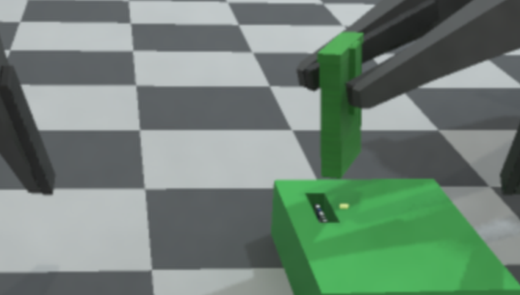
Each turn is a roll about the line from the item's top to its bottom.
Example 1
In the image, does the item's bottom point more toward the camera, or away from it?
Away

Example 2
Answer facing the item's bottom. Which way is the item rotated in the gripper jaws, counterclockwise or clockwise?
Clockwise
